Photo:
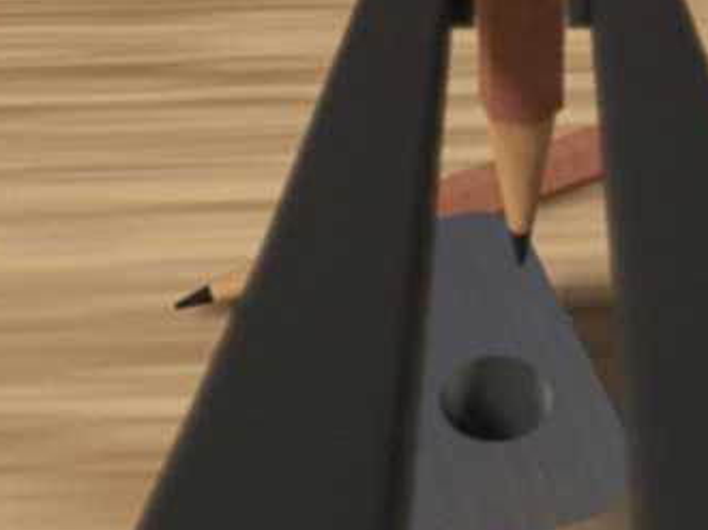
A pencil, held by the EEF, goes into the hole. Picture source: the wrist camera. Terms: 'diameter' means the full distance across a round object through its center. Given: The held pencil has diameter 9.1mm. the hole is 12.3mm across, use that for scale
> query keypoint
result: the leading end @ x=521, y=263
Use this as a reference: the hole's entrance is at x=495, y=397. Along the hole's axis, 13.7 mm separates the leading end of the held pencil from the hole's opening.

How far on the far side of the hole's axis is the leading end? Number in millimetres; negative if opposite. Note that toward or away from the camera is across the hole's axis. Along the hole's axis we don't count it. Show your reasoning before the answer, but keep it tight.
Leading end at x=521, y=263, hole at x=495, y=397
Gap along the axis ≈ 13.7 mm
Pushed straight in, it lands at x=523, y=358
Its miss has a component of 38.3 px to the far side
Scale that way ≈ 6.8 px/mm
Offset = 38.3 / 6.8 = 5.6 mm
=> 5.6
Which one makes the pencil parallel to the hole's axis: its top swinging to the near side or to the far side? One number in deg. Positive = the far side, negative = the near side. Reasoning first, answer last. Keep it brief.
Leading end at x=521, y=263
30 mm back along its center line: x=521, y=28
If it were straight, that would be at x=516, y=30
The difference has a component of 2.2 px to the far side
At about 5.31 px/mm, that's 2.2 / 5.31 = 0.4 mm
Its top leans asin(0.4 / 30) = 1° that way, so its leading end points to the near side
=> -1
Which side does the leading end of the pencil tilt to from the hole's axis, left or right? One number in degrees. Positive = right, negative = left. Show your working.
Leading end at x=521, y=263
30 mm back along its center line: x=521, y=28
If it were straight, that would be at x=516, y=30
The difference has a component of 5.0 px right
At about 9.85 px/mm, that's 5.0 / 9.85 = 0.5 mm
Its top leans asin(0.5 / 30) = 1° that way, so its leading end points left
=> -1
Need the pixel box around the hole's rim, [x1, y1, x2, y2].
[440, 355, 551, 442]
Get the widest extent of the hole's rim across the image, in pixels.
111
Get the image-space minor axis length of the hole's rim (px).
86
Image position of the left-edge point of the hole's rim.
x=439, y=399
